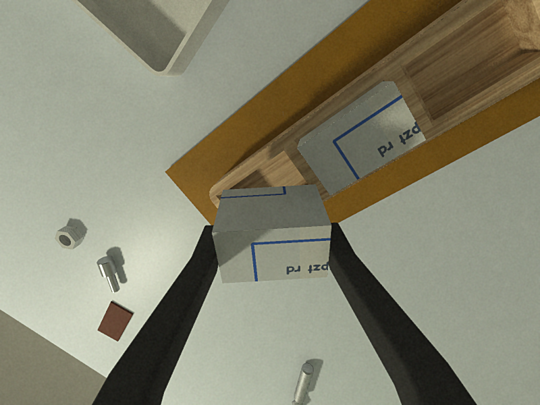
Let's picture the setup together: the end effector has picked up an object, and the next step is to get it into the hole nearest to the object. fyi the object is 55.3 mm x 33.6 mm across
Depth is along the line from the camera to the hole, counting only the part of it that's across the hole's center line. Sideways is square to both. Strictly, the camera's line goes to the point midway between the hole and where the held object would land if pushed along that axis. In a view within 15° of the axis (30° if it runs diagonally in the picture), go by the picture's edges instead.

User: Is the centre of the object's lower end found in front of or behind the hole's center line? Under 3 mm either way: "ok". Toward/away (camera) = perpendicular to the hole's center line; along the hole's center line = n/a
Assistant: ok
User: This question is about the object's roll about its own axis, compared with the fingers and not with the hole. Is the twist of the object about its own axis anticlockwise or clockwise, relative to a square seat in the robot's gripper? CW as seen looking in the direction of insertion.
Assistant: anticlockwise
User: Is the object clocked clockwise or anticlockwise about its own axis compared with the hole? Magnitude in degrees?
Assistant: 34.5° clockwise
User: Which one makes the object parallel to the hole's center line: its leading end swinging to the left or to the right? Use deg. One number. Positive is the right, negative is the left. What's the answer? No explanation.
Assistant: 12.6
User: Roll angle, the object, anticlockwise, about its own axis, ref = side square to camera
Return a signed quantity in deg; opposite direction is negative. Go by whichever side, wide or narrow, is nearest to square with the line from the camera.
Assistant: 0.0
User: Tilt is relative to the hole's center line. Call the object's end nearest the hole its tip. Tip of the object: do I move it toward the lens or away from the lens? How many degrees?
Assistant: Away from the lens, 2.2°
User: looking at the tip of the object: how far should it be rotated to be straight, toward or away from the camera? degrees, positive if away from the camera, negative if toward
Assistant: +2.2°
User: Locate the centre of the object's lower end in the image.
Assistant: (270, 210)
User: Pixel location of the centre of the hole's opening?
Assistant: (265, 194)
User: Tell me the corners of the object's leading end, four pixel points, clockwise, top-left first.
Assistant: (222, 189), (315, 184), (313, 229), (230, 234)
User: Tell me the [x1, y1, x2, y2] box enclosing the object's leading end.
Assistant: [222, 184, 315, 234]
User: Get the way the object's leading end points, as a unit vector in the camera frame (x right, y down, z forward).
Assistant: [-0.03, -0.51, 0.86]
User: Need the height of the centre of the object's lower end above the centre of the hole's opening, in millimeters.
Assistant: 17
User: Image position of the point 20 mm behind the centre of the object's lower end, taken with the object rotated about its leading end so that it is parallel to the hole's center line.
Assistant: (264, 226)
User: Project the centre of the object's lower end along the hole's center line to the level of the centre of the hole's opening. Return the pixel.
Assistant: (274, 200)
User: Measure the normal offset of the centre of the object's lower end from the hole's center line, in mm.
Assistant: 7
